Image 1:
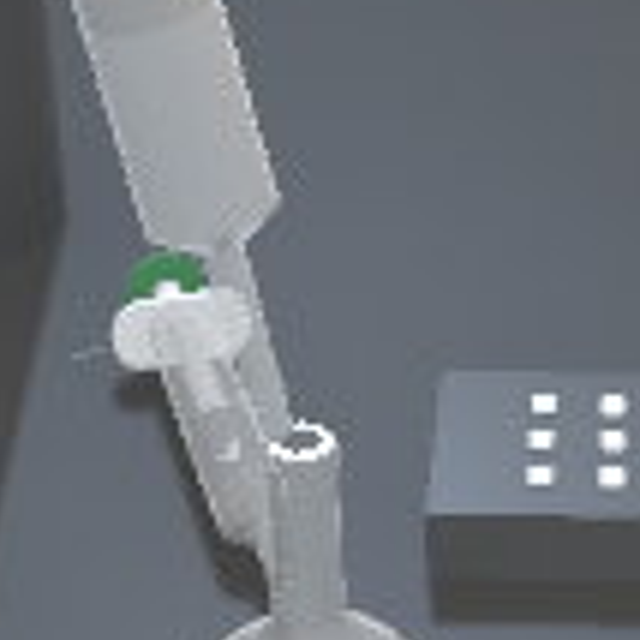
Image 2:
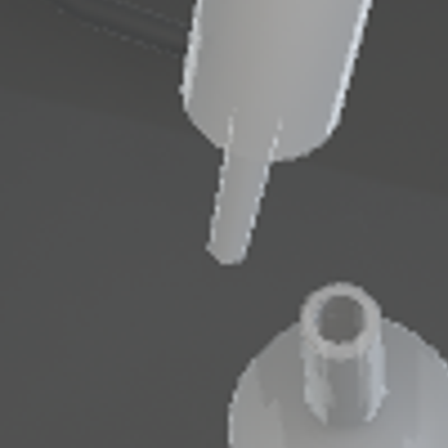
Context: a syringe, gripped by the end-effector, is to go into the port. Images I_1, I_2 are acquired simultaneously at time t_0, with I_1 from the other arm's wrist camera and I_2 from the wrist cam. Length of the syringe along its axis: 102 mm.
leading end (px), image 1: (278, 433)
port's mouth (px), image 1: (299, 440)
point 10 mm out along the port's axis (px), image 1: (295, 355)
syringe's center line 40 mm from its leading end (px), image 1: (160, 45)
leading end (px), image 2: (227, 248)
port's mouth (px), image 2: (340, 319)
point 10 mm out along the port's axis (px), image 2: (337, 279)
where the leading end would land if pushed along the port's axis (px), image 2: (233, 279)
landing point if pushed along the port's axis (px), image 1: (281, 498)
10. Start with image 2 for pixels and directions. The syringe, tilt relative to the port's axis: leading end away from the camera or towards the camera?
towards
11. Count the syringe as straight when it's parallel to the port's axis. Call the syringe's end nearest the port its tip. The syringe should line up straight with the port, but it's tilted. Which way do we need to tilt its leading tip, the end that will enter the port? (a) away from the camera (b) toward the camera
a
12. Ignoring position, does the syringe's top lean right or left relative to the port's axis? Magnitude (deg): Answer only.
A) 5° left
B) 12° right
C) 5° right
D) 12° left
B
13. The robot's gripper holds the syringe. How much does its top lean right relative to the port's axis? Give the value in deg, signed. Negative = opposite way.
12
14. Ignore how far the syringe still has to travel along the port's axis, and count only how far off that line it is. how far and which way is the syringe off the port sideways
9.1 mm left
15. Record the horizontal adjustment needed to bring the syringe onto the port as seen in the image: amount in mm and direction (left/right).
9.1 mm right
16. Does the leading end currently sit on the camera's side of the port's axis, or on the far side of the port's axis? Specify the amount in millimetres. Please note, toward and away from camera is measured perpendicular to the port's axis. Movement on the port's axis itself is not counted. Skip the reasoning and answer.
far side, 5.2 mm
